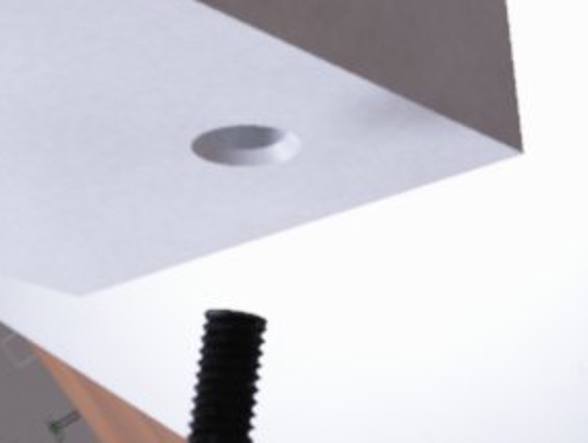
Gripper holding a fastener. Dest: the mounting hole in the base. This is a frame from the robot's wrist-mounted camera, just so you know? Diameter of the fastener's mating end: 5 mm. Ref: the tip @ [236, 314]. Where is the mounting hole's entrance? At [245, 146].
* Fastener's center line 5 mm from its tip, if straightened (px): [236, 389]

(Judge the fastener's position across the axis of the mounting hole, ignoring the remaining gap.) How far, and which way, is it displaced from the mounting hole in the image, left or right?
0.7 mm left

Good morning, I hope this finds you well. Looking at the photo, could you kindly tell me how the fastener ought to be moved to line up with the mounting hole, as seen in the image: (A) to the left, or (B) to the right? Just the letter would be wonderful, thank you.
B
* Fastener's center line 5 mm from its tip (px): [226, 390]
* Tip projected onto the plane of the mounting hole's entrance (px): [236, 145]
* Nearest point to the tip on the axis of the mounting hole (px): [246, 315]

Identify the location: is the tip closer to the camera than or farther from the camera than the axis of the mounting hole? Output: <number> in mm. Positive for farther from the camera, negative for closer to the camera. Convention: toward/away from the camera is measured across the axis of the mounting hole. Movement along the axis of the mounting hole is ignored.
-0.2
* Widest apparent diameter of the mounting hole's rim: 84 px
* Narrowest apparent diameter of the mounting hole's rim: 32 px

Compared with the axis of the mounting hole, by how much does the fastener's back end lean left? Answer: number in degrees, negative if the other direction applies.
8

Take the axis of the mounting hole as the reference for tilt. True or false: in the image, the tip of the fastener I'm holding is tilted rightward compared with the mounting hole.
True

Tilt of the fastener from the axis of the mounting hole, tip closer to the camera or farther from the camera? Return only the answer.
Closer
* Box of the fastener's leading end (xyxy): [203, 306, 269, 322]
